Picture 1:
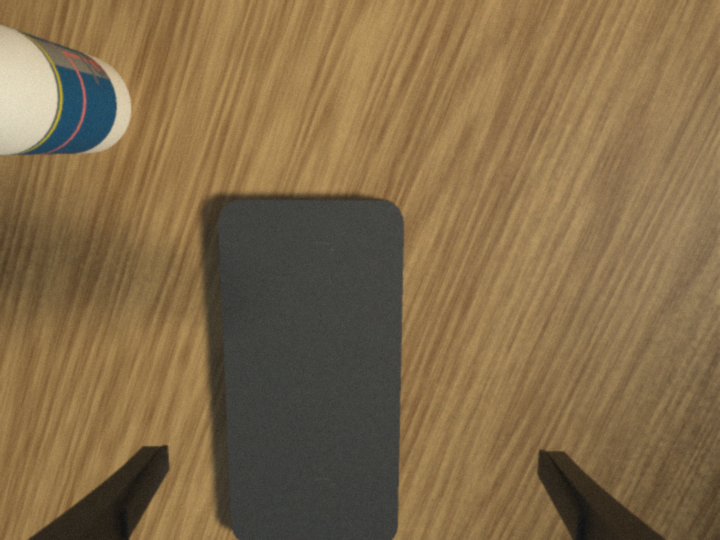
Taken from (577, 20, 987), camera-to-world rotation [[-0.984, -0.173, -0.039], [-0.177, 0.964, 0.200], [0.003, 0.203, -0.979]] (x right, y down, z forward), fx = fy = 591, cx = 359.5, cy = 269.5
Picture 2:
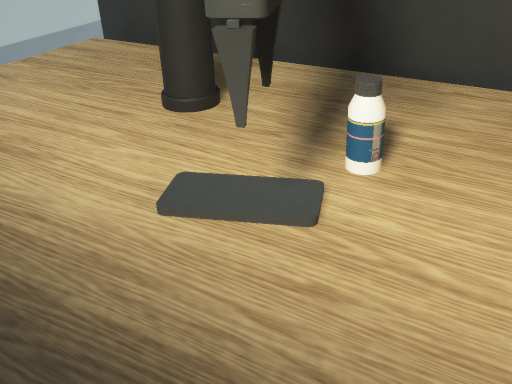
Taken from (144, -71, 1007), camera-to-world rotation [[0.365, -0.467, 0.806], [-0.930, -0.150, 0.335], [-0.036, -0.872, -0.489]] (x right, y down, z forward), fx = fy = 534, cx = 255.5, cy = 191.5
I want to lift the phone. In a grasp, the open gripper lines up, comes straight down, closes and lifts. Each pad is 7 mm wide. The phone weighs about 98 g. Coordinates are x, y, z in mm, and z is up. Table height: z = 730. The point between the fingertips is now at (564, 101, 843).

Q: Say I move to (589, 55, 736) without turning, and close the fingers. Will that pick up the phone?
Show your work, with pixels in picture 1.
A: Open fingertips: (200, 222) and (430, 225)
Their height above the table: 6 mm
Way in: clear.
The fingers overlap it by 4 mm from their tips.
Width at the pads: 77 mm
Once gripped, the pads press on it head-on.
Weight: about 98 g
Center of mass: (313, 379), 71 mm horizontally from the middle of where it's gripped
The pads can hold that.
Answer: Yes
